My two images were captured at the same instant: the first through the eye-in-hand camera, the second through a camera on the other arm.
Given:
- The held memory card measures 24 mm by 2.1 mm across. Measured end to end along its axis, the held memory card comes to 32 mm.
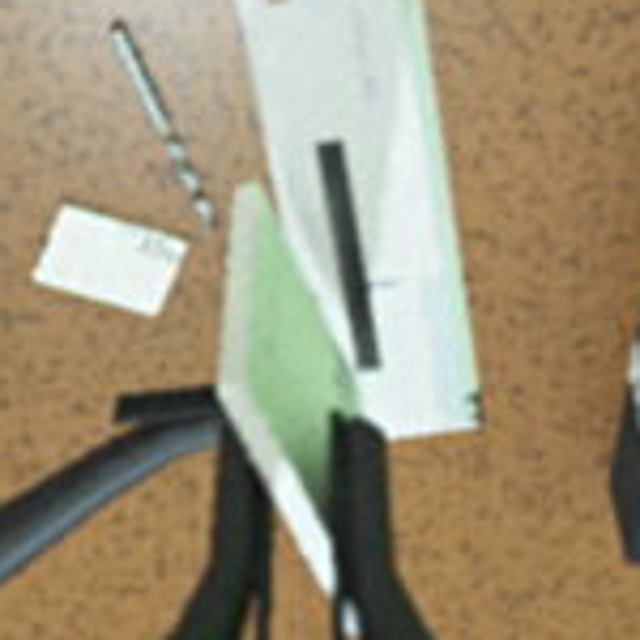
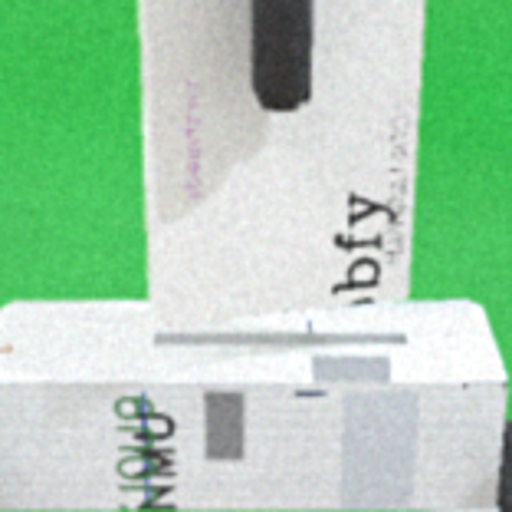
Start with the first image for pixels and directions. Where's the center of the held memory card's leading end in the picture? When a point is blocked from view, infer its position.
(301, 294)
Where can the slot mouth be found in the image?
(350, 260)
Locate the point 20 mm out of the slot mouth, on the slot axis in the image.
(354, 380)
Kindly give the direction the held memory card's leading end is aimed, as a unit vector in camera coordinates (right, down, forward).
[0.01, -0.46, 0.89]
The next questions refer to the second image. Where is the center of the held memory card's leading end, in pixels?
(279, 309)
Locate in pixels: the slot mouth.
(280, 338)
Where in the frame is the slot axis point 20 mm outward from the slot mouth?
(282, 140)
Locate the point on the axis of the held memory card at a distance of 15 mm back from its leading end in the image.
(281, 154)
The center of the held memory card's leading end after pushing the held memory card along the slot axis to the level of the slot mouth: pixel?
(279, 360)
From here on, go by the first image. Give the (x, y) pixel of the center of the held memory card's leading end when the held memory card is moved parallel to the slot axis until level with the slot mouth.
(302, 265)
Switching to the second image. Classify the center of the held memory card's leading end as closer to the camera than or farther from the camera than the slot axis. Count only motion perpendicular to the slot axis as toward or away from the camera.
Closer
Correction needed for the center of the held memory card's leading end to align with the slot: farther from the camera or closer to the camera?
Farther
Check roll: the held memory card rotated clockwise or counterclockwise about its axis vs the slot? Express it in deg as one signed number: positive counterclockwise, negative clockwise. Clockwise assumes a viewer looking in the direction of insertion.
14
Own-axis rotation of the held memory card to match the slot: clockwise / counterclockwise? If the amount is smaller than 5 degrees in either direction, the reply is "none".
Clockwise
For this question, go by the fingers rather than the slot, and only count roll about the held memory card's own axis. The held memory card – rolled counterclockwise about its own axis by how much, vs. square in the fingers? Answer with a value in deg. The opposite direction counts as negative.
24
